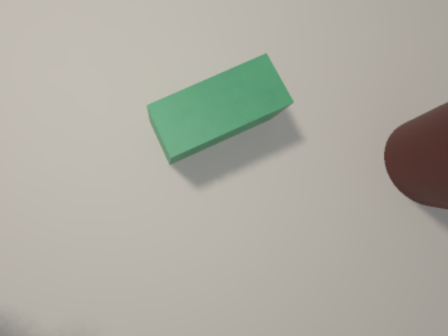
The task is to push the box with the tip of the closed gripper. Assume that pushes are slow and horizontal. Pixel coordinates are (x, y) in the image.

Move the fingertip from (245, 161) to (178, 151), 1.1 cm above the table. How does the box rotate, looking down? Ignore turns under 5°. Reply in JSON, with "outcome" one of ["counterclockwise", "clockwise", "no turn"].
{"outcome": "clockwise"}
